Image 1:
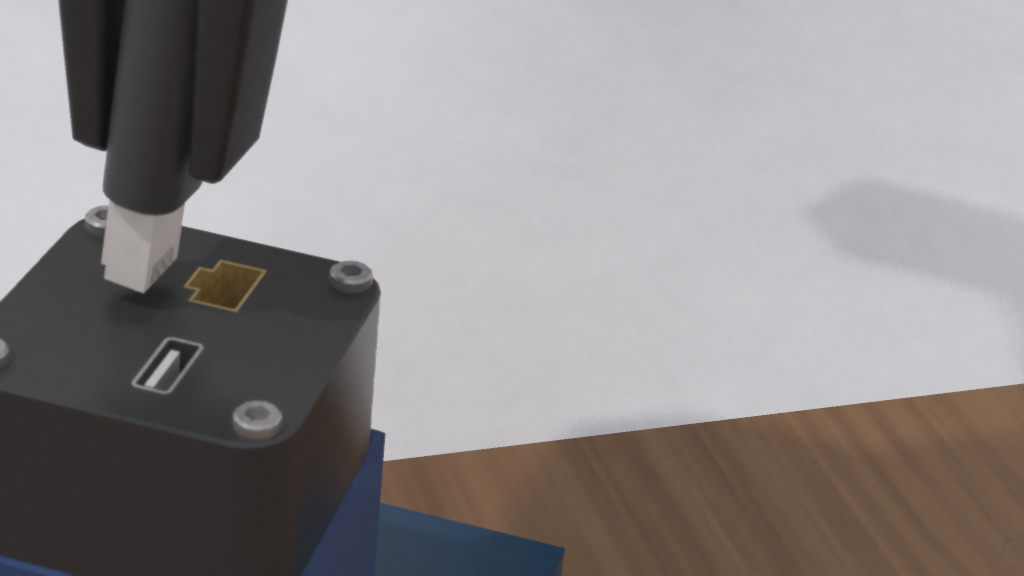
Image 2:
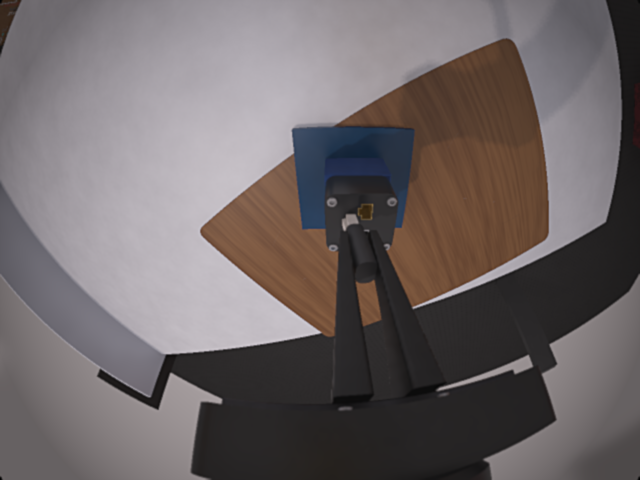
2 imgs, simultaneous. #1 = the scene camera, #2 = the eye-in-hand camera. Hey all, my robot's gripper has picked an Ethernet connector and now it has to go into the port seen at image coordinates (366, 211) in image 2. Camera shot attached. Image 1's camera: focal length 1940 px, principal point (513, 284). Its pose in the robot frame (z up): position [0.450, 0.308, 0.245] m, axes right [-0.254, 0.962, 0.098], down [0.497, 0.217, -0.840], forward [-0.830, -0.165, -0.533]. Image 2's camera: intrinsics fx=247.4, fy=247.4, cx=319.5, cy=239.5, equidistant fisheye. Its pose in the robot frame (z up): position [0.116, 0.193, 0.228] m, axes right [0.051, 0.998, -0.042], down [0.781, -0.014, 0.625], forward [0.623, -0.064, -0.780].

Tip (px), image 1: (140, 269)
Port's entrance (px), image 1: (228, 285)
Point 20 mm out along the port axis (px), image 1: (230, 174)
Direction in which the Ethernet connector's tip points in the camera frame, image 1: [-0.22, 0.82, 0.54]
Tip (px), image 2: (350, 221)
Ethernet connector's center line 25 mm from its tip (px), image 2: (357, 242)
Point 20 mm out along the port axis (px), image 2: (370, 228)
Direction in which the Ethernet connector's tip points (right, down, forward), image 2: [-0.08, -0.61, 0.79]
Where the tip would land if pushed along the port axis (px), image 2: (349, 218)
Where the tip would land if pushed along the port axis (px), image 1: (141, 287)
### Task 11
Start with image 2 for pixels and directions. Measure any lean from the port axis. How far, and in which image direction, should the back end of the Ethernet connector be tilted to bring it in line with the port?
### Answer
7° to the left
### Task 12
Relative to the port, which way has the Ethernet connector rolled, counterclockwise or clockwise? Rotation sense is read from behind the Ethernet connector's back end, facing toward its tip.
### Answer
Clockwise
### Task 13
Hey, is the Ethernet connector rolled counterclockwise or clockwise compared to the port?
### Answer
Clockwise
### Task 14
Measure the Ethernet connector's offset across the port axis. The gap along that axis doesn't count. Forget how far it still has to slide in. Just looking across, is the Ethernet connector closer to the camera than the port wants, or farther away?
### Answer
farther away
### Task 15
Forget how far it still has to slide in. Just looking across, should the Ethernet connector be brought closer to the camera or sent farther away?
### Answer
closer
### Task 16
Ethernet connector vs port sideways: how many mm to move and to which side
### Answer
12.9 mm, right
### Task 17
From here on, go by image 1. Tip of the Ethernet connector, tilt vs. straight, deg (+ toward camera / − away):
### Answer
-2°
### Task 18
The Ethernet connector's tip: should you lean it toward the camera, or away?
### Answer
toward
